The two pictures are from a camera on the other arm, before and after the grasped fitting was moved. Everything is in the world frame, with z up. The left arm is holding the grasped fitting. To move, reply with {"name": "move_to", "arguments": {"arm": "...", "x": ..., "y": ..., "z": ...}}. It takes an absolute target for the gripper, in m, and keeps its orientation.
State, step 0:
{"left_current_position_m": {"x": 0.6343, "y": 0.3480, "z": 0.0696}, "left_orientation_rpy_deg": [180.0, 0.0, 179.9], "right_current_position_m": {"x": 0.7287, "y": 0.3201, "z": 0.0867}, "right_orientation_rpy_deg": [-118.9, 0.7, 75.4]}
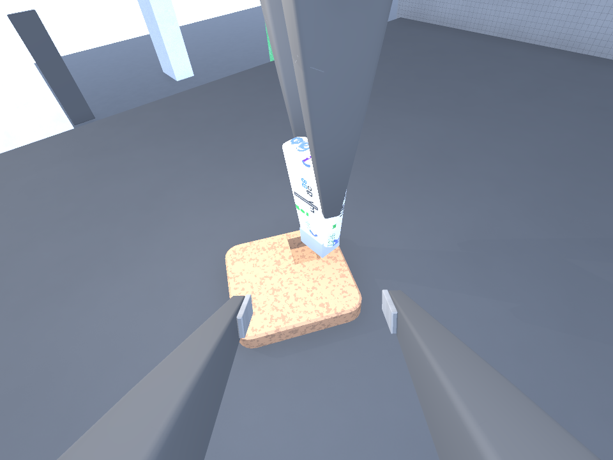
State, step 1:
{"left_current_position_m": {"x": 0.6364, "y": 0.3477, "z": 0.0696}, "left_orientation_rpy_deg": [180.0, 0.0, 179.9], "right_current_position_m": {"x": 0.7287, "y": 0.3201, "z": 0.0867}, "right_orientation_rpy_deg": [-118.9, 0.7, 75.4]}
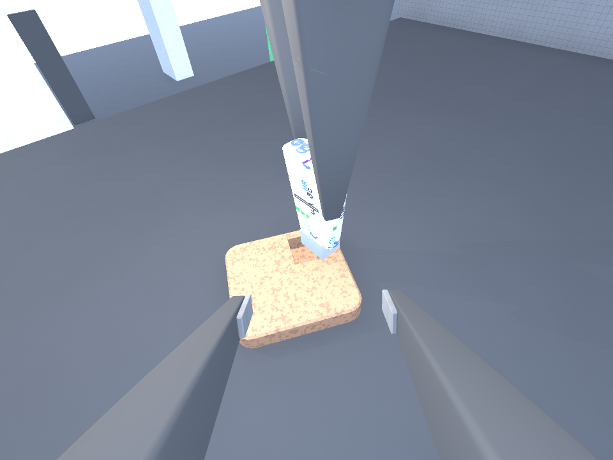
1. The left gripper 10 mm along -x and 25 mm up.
{"name": "move_to", "arguments": {"arm": "left", "x": 0.6264, "y": 0.3477, "z": 0.0946}}
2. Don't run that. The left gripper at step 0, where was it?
{"x": 0.6343, "y": 0.3480, "z": 0.0696}
